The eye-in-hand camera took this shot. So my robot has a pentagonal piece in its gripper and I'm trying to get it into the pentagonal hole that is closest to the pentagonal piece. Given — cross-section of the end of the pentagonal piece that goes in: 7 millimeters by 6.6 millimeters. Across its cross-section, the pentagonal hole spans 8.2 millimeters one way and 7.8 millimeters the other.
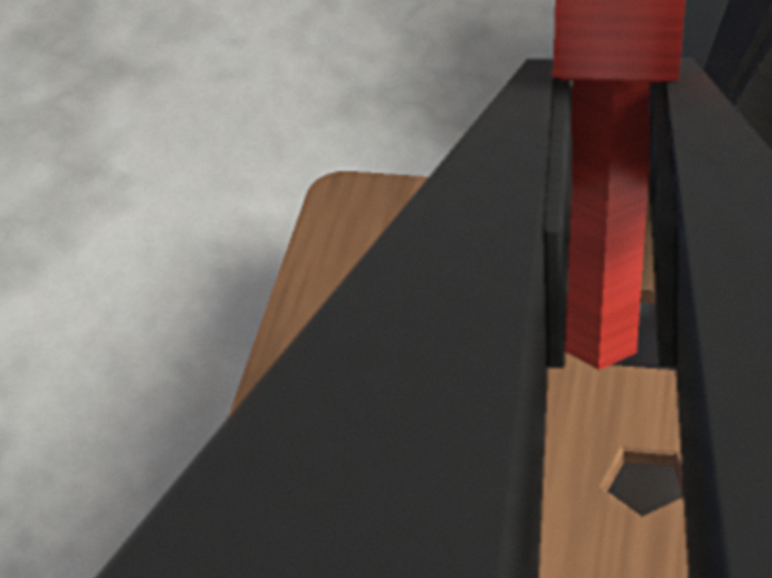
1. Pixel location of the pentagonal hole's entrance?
[645, 478]
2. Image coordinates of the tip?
[598, 344]
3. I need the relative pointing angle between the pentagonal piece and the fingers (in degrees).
76
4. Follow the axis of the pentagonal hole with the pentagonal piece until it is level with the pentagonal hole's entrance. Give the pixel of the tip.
[599, 450]
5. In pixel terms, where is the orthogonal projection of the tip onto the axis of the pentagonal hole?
[647, 373]
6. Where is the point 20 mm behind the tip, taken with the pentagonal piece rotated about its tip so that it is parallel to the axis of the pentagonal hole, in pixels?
[597, 188]
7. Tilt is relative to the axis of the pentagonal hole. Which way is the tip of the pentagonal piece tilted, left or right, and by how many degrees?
Left, 2 degrees
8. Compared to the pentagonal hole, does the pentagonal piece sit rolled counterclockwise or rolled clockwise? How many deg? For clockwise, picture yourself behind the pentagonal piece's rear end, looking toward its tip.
7° counterclockwise
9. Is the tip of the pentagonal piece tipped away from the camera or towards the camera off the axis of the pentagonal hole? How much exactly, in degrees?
4° towards
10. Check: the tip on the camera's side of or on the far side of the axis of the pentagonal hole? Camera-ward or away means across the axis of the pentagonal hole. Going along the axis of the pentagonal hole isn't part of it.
far side
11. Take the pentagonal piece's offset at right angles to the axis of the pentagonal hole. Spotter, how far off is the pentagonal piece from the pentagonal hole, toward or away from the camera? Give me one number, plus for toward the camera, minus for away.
-3 mm
